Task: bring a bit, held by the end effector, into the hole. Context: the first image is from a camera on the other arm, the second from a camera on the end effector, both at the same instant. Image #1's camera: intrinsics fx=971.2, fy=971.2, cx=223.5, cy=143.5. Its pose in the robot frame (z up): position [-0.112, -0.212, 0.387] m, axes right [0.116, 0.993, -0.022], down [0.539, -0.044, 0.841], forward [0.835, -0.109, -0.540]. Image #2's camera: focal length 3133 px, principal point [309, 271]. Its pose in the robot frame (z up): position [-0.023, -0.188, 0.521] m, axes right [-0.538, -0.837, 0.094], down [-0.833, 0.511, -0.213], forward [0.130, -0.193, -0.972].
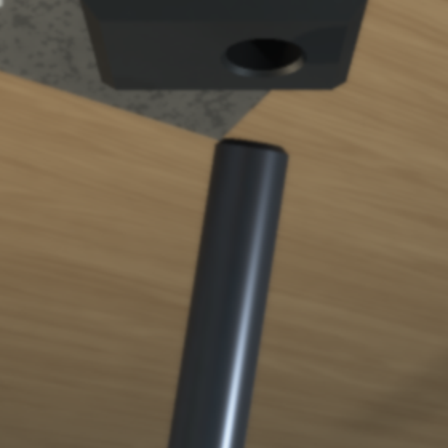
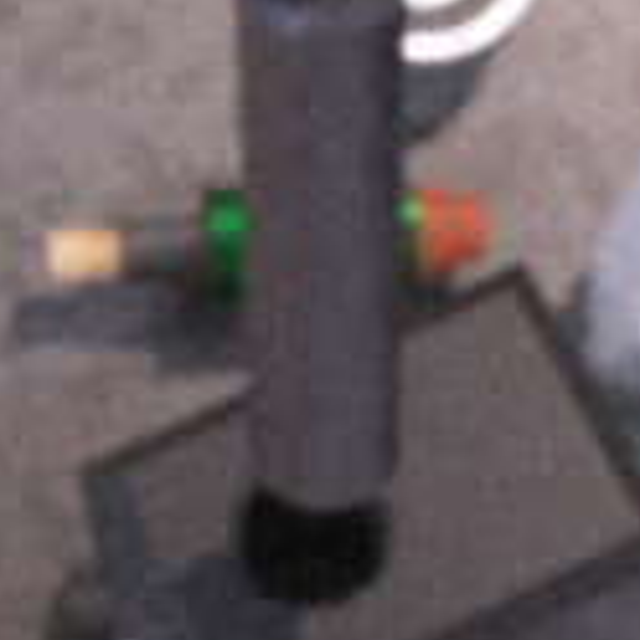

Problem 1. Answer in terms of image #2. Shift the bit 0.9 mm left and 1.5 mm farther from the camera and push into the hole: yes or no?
No. That move goes the wrong way. Swing the bit's back end 20° closer to the camera, pivoting on its leading end. Move the bit 0.9 mm left and 1.5 mm closer to the camera. Then slide it straight in.
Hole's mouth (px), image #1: [263, 58]
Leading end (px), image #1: [253, 142]
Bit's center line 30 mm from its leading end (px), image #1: [217, 373]
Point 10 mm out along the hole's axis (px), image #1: [264, 127]
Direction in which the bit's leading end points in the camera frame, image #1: [0.15, -0.99, 0.06]
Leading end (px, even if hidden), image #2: [324, 458]
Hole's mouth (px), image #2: [311, 531]
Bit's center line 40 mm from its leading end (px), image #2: [321, 20]
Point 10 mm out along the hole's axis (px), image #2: [310, 488]
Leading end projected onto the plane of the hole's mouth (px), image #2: [324, 510]
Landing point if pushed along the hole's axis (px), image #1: [252, 62]
